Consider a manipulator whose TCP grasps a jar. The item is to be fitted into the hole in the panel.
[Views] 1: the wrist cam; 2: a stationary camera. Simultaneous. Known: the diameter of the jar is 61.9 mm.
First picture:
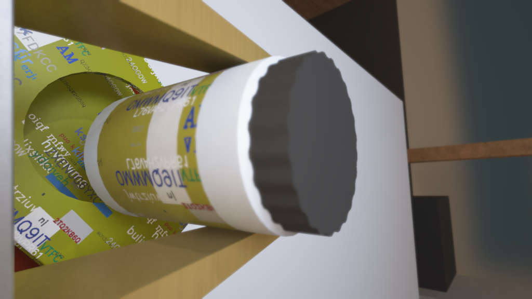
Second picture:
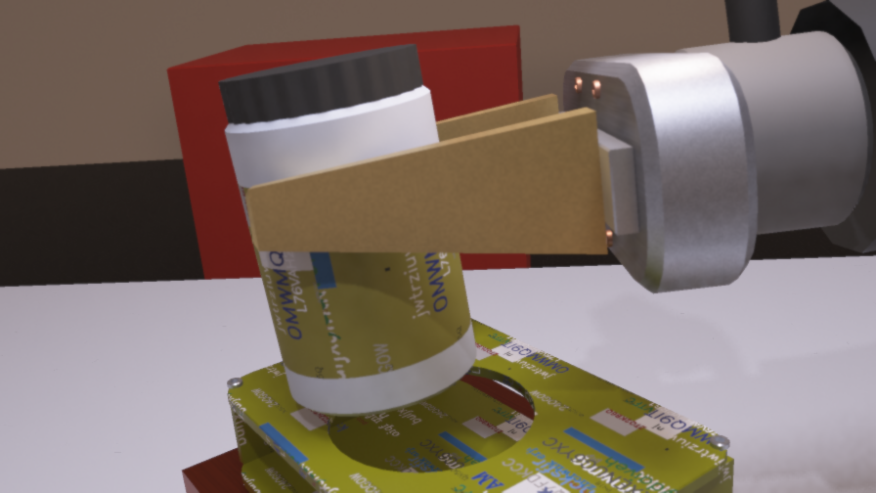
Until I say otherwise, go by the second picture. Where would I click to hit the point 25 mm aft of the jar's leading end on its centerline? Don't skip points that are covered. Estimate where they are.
(369, 301)
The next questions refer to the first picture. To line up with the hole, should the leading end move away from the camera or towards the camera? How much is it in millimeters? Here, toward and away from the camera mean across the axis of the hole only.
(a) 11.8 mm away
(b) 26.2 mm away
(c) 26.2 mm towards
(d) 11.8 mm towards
d
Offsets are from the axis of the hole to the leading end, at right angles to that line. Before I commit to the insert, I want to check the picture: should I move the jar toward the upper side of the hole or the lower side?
Move it toward the upper side in the picture.
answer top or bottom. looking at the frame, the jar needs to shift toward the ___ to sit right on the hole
top
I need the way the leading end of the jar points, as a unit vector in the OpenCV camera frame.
[-0.83, 0.05, 0.55]
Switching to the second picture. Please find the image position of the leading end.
(384, 372)
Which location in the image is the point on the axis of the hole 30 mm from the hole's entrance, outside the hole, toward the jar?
(423, 326)
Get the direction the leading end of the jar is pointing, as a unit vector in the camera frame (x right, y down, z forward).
[0.18, 0.95, 0.27]
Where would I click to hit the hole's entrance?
(430, 411)
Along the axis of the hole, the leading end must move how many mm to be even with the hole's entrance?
9.6 mm
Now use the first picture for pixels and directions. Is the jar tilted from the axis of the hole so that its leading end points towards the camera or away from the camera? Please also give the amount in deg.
5.0 deg towards
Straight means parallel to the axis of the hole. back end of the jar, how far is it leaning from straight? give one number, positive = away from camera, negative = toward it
+5.0°
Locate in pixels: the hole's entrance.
(108, 136)
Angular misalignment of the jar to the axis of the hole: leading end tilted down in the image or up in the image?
up
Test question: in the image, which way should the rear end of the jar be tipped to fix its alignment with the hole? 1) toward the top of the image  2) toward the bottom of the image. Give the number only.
1
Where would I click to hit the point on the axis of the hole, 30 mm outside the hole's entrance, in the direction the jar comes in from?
(136, 128)
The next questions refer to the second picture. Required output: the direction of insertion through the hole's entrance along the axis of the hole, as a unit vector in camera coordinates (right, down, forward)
[0.08, 0.94, 0.32]
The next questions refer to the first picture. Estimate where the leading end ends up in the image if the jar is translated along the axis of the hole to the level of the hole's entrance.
(137, 157)
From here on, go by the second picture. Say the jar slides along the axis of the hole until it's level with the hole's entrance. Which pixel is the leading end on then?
(387, 397)
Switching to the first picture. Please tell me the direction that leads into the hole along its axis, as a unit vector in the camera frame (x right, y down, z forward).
[-0.77, 0.10, 0.63]
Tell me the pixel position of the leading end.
(146, 155)
